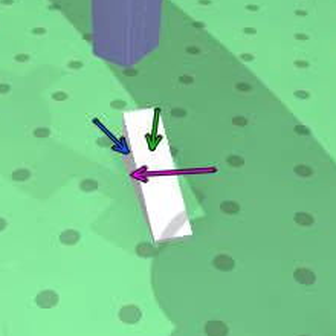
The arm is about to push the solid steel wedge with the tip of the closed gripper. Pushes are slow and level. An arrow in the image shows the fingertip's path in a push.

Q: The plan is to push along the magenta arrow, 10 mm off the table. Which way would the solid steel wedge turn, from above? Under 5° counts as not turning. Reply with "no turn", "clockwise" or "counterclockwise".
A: clockwise
